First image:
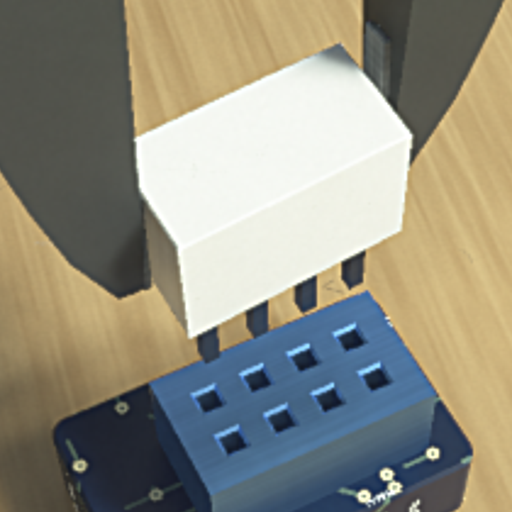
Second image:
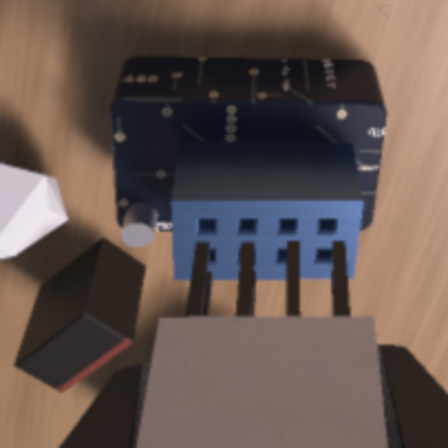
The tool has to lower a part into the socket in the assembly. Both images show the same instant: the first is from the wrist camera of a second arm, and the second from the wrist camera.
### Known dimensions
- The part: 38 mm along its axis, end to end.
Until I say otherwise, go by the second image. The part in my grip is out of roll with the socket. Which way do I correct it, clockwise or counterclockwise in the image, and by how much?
Clockwise, by 4°.
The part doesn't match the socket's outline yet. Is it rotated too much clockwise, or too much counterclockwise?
It's rotated too much counterclockwise.
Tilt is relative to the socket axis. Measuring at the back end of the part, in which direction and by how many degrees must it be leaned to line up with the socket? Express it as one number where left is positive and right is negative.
-3°
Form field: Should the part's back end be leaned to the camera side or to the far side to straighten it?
The back end should be leaned 4° to the camera side.
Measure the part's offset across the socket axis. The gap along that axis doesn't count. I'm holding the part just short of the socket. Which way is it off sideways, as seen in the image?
Right.
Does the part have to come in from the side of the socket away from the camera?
No
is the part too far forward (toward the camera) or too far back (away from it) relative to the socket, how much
too far forward, 9 mm
